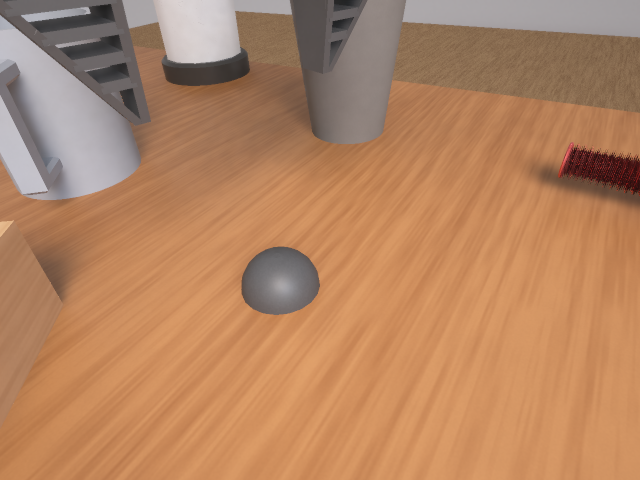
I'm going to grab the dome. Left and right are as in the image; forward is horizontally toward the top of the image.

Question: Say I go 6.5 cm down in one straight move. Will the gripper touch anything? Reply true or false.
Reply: false
